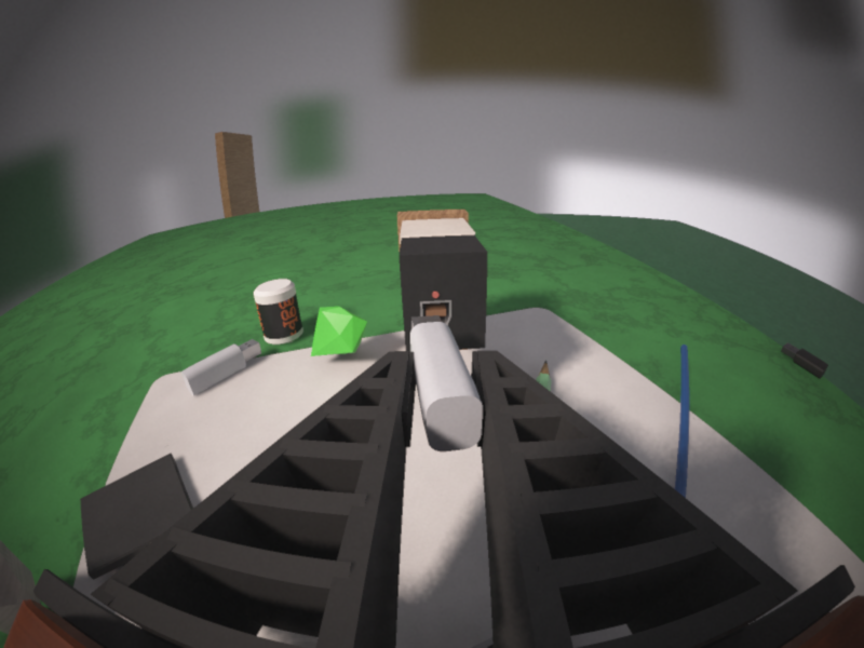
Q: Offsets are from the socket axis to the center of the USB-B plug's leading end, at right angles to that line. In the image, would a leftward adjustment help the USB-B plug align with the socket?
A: No
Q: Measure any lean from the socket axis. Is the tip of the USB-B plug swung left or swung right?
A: It's swung left.
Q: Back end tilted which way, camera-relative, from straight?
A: Toward the camera.
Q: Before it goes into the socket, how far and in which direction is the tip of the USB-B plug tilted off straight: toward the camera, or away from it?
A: 3° away from the camera
